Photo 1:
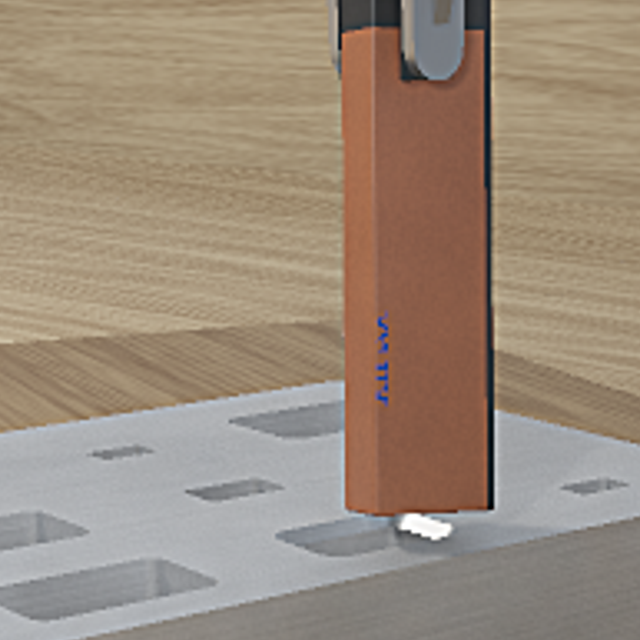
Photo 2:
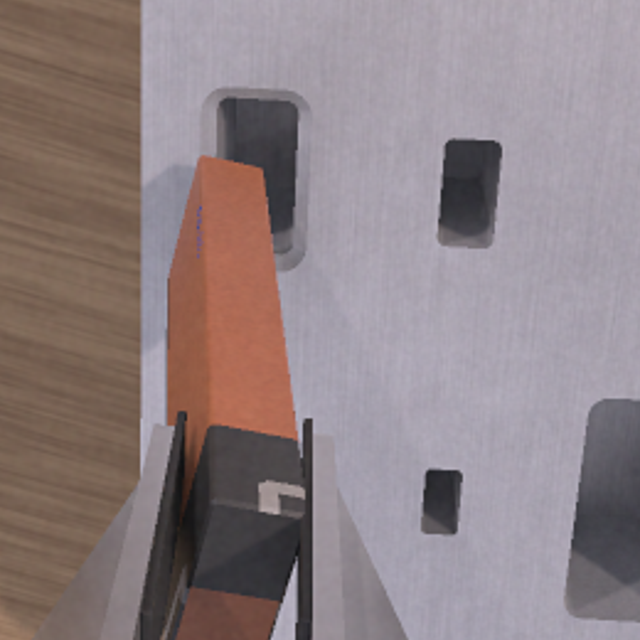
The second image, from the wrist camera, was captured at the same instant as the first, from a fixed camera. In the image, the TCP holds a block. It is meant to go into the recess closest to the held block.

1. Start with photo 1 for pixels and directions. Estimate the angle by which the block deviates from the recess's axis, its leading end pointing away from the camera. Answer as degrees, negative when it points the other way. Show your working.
If it were straight, the block would be seen about 75° from end-on
It's seen about 83° from end-on
Its tail end leans 83 - 75 = 8° further from the camera, so its leading end points nearer to the camera
So: -8
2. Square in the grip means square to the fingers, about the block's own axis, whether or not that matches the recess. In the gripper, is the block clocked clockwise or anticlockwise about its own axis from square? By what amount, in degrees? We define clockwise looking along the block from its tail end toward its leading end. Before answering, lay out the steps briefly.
Across its leading end, its midline runs from (359, 513) to (479, 507)
Square in the fingers, that would run from (368, 515) to (470, 506)
So it's rolled about 12° clockwise
So: 12° clockwise
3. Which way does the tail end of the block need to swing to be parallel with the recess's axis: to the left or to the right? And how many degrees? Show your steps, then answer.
Leading end at (419, 510)
50 mm back along its center line: (417, 175)
If it were straight, that would be at (428, 177)
The difference has a component of 11.1 px to the left
At about 6.95 px/mm, that's 11.1 / 6.95 = 1.6 mm
Its tail end leans asin(1.6 / 50) = 2° that way, so its leading end points to the right
So: 2° right
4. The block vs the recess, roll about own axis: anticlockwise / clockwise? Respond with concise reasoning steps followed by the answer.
Across its leading end, its midline runs from (359, 513) to (479, 507)
Matched to the recess, that would run from (368, 515) to (469, 505)
So it's rolled about 12° clockwise
So: clockwise
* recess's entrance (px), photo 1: (366, 533)
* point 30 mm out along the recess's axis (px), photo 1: (370, 336)
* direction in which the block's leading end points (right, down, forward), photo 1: [0.01, 1.00, 0.00]
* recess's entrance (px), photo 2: (254, 181)
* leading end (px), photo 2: (214, 227)
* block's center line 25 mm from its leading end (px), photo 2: (218, 307)
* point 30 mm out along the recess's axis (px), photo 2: (234, 254)
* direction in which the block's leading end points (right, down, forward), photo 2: [-0.09, -0.47, 0.88]
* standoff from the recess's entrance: 3.8 mm
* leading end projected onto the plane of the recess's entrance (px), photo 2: (217, 218)
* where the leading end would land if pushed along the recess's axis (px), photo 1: (419, 535)
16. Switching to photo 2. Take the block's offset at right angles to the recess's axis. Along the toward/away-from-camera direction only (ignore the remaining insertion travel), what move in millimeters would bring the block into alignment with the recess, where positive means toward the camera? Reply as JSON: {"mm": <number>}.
{"mm": 6.9}
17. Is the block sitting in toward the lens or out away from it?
out
